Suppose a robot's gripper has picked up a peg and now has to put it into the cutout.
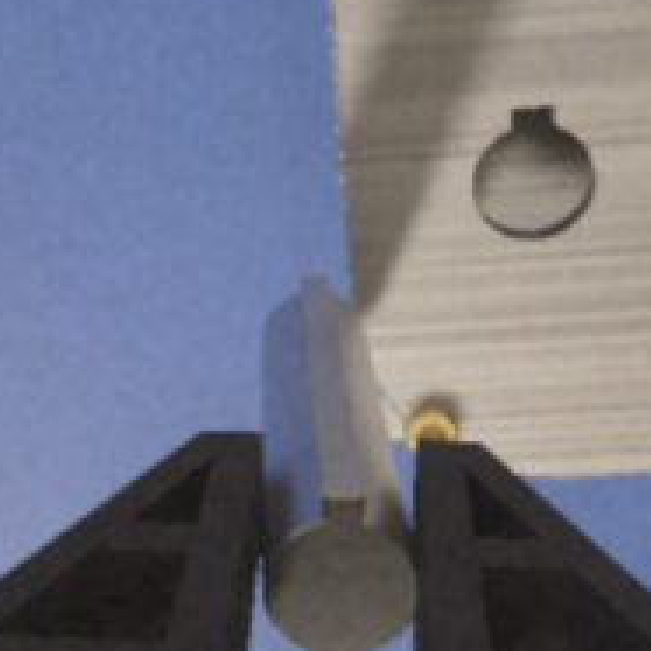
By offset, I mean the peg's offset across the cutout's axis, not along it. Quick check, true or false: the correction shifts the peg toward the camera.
True

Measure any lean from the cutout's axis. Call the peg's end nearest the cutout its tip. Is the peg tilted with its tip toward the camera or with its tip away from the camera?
It's tilted 7° with its tip away from the camera.

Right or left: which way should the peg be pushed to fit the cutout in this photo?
It should be pushed to the right.

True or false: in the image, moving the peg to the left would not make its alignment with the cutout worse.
False

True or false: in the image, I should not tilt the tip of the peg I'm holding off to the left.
True

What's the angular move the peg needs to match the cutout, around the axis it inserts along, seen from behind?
5 degrees counterclockwise
